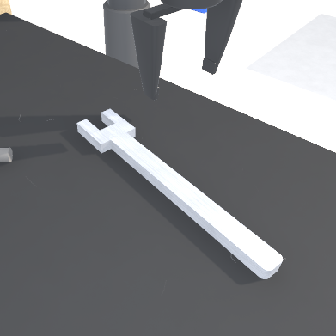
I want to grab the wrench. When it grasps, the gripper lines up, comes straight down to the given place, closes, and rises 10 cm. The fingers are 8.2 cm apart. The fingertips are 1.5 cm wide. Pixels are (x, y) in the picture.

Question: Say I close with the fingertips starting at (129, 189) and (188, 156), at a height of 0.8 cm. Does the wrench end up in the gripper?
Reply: Yes.
